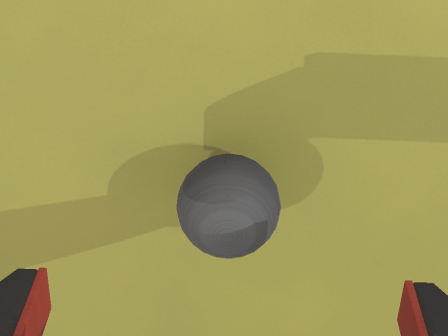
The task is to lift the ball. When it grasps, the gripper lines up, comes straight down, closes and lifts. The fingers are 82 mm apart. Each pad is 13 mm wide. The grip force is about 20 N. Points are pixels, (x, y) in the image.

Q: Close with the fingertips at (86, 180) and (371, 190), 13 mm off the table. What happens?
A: It's held firmly, and lifts cleanly.
